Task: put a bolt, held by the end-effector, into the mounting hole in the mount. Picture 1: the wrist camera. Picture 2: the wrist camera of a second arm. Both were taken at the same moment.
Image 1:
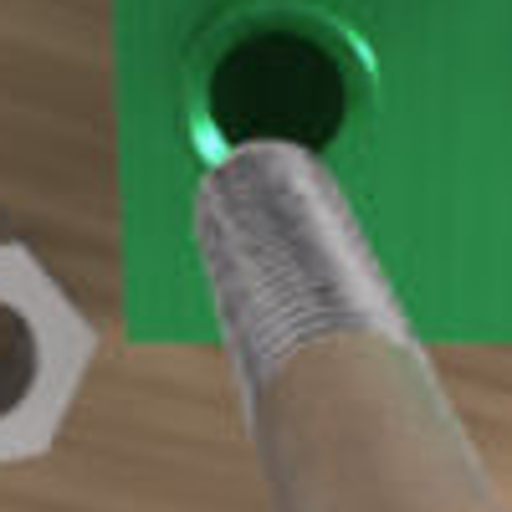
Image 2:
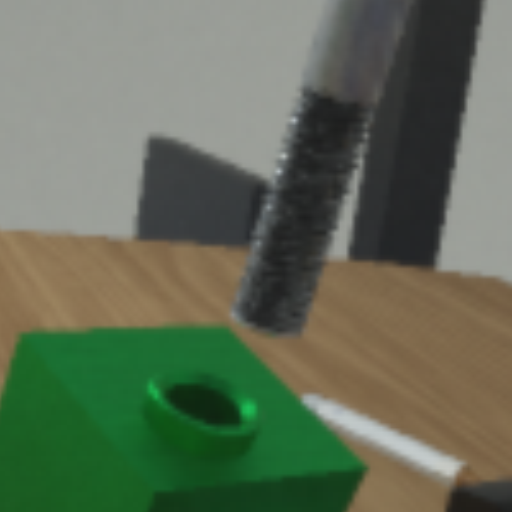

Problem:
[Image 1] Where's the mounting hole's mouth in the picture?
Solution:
(277, 105)
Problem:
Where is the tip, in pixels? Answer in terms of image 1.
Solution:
(265, 207)
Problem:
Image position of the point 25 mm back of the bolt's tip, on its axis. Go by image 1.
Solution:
(300, 296)
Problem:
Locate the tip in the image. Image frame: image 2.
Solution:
(266, 323)
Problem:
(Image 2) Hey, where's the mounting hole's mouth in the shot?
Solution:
(208, 398)
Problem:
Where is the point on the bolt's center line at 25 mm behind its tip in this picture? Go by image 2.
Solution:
(301, 210)
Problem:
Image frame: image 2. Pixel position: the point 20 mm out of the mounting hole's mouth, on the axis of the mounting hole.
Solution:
(241, 317)
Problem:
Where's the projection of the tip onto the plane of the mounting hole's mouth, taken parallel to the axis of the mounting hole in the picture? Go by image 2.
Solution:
(233, 401)
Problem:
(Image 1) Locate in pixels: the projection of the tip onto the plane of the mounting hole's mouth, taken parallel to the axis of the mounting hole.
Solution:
(265, 153)
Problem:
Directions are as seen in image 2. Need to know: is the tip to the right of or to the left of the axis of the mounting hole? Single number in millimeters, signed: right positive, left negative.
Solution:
5.1
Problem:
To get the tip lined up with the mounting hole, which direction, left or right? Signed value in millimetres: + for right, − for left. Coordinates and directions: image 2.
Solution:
-5.1
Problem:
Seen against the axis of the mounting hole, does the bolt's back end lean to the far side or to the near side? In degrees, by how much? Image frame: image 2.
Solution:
6° to the far side
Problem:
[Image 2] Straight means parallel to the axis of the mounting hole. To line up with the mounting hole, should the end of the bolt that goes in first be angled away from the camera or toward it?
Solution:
away
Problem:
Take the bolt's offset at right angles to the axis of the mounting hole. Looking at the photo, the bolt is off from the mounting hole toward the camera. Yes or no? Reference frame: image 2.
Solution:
No
